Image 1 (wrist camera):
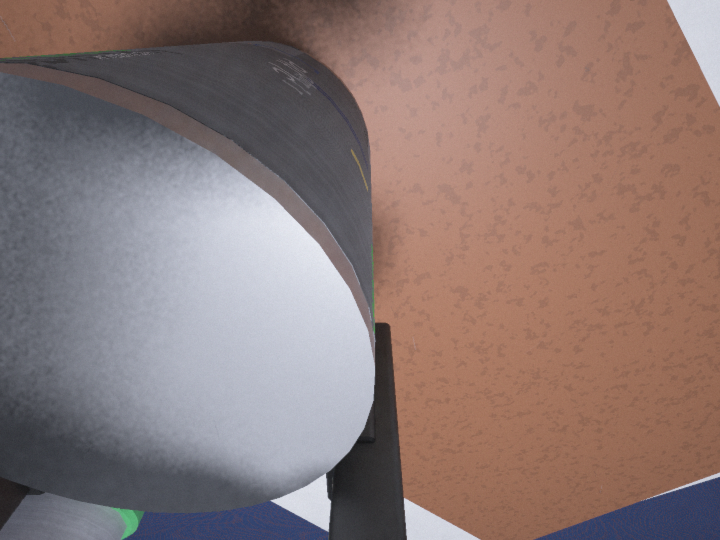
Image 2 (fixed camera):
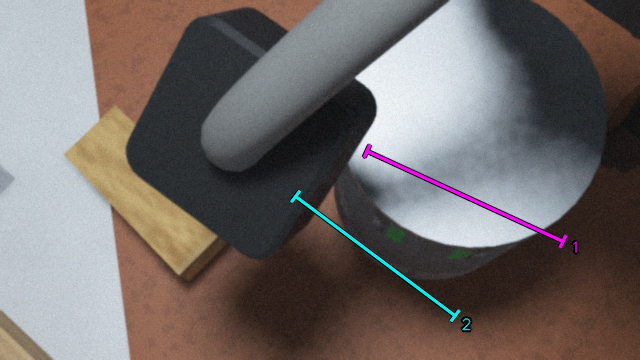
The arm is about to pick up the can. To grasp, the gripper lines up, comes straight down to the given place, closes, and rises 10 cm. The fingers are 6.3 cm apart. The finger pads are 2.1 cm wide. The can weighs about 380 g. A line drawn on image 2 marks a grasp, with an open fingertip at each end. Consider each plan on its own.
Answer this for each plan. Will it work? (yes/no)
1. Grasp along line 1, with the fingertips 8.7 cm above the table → no
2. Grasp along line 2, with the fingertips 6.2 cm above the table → no
